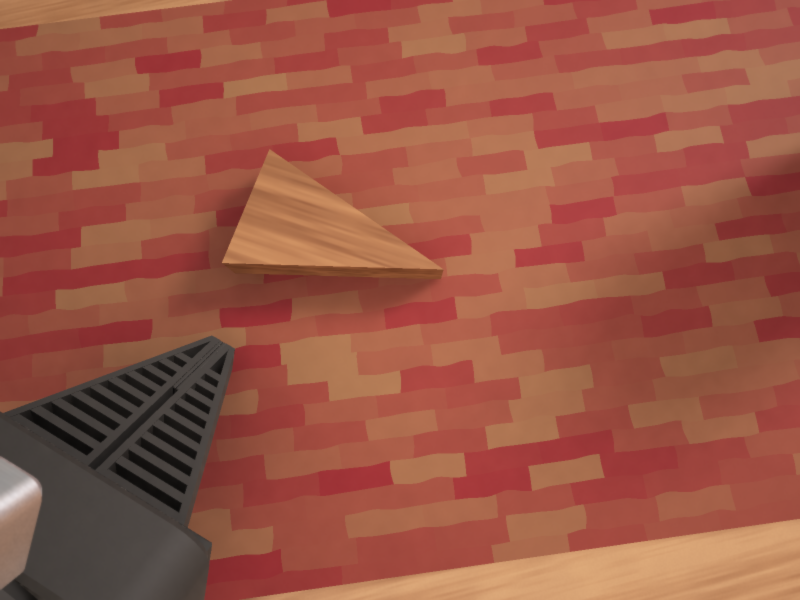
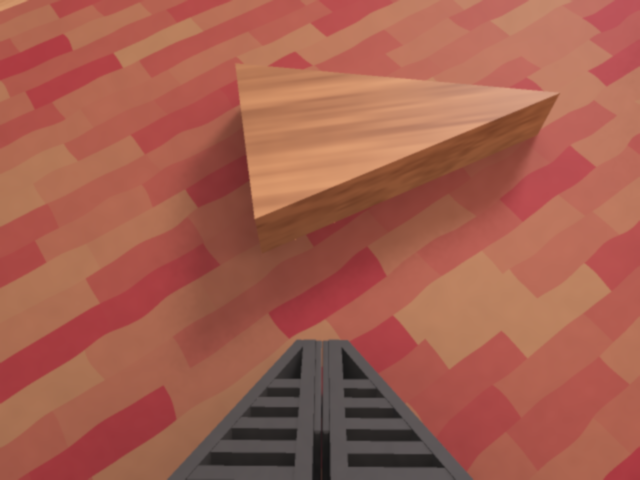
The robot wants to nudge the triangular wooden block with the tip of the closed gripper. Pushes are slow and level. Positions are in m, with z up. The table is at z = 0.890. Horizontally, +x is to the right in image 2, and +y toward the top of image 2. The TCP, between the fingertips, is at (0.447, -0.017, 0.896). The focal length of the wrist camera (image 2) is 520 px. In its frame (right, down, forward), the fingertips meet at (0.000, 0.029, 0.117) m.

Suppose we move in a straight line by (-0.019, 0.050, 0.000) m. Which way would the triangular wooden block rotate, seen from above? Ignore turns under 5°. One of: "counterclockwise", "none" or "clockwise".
clockwise

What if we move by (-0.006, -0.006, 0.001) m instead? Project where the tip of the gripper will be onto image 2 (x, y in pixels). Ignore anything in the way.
(294, 394)

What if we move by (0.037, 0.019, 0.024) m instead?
(506, 240)

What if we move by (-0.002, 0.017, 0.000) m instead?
(313, 298)
